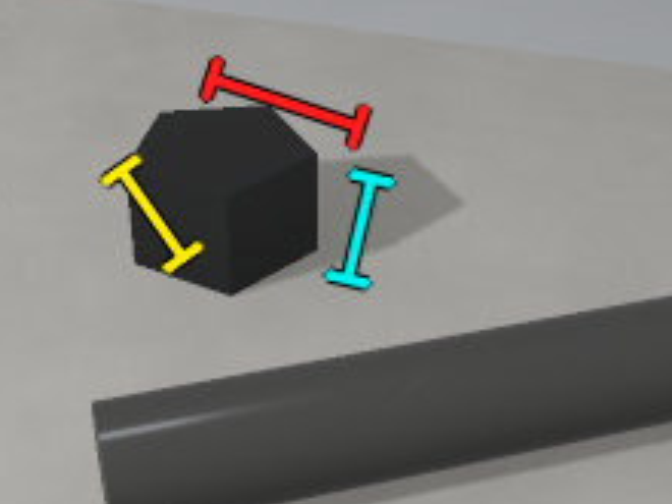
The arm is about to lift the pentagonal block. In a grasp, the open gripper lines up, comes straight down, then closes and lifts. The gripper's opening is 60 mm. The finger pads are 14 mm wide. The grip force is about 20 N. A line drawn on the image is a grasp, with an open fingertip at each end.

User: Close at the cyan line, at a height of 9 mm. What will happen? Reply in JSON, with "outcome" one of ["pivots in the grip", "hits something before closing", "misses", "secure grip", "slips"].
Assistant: {"outcome": "misses"}
